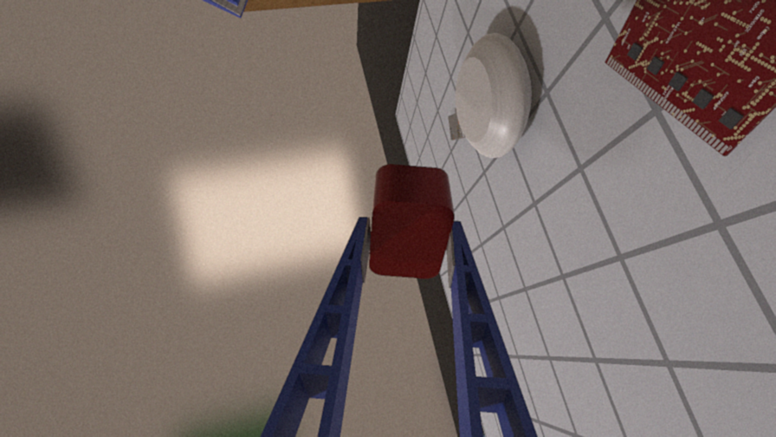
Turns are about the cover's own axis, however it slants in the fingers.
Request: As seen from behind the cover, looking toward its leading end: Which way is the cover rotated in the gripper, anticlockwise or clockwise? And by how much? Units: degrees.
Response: clockwise, 5 deg
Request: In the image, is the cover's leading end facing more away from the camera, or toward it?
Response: away
